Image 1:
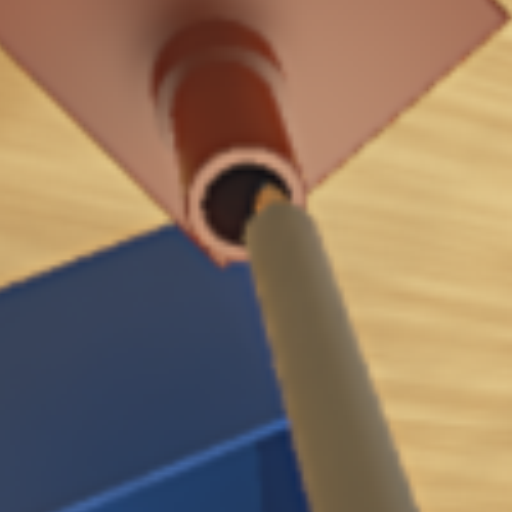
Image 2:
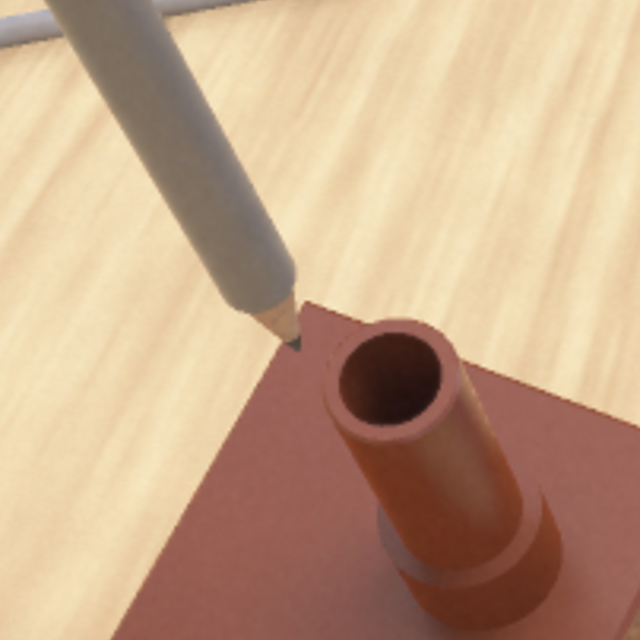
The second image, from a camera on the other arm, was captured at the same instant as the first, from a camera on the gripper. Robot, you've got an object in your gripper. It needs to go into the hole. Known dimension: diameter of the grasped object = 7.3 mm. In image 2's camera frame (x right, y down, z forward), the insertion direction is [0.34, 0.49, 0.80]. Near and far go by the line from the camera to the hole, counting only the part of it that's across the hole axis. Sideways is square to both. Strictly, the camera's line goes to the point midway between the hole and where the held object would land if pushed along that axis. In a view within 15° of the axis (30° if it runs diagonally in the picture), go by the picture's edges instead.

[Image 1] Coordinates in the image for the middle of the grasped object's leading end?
(266, 184)

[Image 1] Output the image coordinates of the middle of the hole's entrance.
(246, 205)

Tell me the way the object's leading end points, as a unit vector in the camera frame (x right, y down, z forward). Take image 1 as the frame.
[-0.02, -0.26, 0.96]

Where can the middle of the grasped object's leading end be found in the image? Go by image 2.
(297, 348)

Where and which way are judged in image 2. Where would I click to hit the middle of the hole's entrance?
(390, 379)

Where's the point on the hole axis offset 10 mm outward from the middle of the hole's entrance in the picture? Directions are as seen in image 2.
(365, 332)

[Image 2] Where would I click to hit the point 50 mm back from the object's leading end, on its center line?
(132, 59)

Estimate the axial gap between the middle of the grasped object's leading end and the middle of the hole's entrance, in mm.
10.5 mm

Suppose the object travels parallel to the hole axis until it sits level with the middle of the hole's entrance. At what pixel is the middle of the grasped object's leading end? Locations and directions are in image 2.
(325, 396)

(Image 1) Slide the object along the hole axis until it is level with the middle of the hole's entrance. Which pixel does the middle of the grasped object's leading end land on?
(256, 150)

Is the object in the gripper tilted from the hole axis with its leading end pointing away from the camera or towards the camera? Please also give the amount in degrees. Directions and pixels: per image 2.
Towards, 0.3°

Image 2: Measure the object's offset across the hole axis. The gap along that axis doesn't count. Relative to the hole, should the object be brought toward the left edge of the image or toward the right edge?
It should be brought toward the right edge.

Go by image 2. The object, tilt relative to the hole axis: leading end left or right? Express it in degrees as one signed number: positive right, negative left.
0.0

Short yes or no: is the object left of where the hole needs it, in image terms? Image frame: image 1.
No

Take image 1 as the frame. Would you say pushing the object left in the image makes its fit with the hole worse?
No
